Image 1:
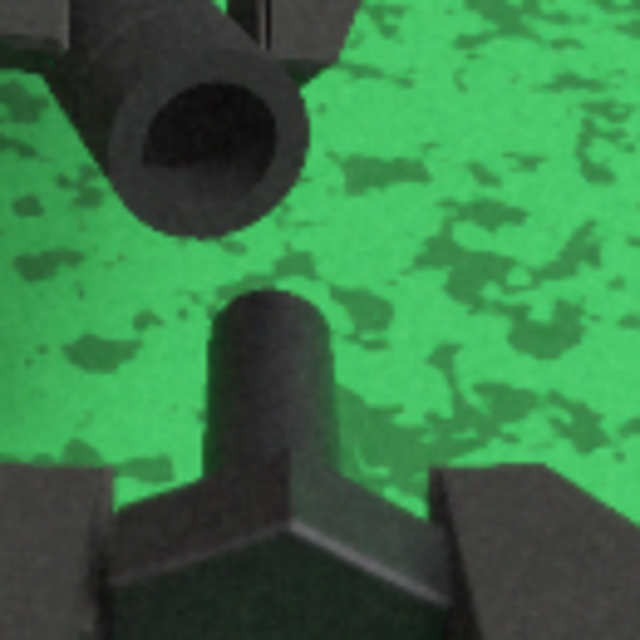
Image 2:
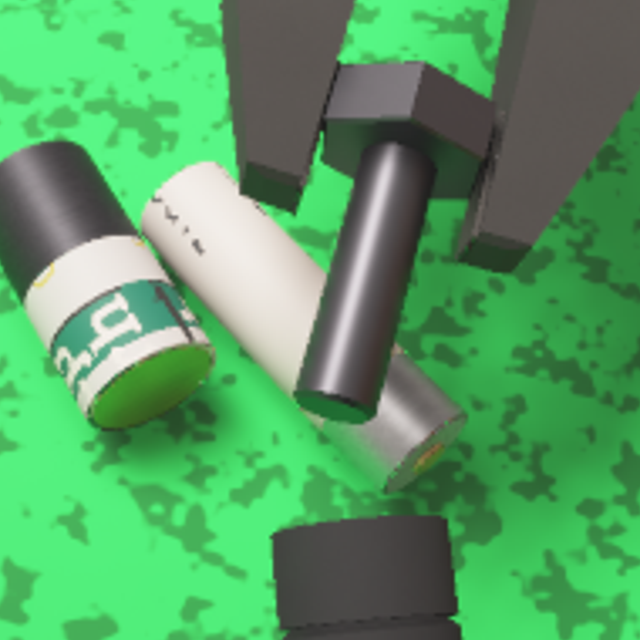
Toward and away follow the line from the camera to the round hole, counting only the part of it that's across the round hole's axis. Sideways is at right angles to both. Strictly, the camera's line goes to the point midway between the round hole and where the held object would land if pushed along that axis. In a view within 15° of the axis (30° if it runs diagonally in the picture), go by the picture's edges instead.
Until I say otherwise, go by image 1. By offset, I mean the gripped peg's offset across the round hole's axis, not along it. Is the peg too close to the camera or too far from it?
Too far

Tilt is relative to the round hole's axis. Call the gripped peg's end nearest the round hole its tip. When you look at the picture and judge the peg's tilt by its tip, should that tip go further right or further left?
The tip should go further left.

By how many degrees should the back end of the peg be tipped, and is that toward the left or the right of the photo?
17°, toward the right.

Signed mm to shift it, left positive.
-7.0 mm
